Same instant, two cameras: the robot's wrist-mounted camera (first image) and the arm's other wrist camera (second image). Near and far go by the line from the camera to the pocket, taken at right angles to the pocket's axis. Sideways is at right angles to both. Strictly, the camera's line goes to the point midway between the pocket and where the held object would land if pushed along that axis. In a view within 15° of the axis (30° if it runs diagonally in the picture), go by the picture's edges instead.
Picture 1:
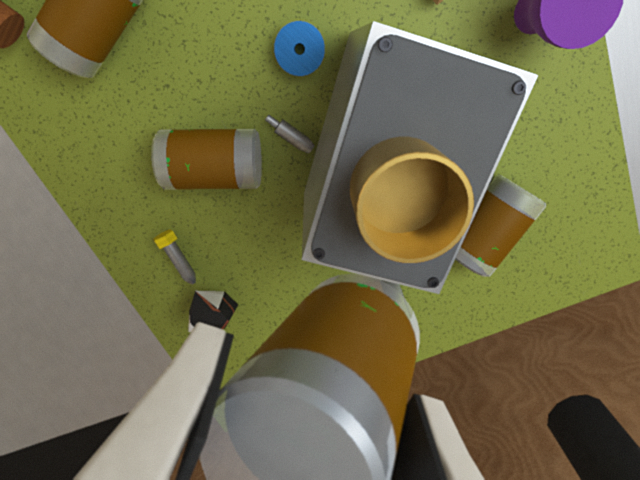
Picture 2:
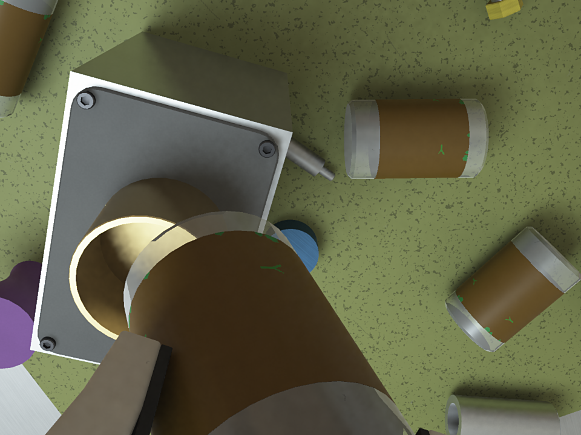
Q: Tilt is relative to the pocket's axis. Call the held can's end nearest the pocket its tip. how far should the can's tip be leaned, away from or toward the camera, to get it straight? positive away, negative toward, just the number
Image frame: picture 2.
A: +2°
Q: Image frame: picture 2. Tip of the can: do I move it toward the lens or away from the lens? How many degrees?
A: Away from the lens, 2°
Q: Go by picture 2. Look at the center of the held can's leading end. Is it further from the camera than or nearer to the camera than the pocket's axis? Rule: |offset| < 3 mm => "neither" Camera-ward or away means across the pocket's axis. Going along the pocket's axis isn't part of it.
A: Nearer
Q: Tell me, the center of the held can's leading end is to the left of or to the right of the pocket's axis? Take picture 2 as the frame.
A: Right
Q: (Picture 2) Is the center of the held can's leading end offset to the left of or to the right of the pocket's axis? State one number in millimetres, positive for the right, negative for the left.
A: +18.3
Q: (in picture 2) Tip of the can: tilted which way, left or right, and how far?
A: 21° to the left
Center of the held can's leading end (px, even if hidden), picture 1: x=358, y=329
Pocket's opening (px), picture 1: x=415, y=210
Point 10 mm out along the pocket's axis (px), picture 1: x=420, y=218
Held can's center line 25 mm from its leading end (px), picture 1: x=340, y=363
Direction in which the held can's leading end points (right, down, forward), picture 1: [0.31, -0.24, 0.92]
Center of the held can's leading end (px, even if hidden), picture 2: x=212, y=282
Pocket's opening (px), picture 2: x=145, y=285
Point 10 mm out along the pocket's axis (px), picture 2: x=139, y=300
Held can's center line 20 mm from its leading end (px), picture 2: x=233, y=334
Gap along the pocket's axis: 49.2 mm
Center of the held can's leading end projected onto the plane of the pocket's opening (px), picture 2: x=226, y=208
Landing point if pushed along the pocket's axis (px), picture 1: x=348, y=268
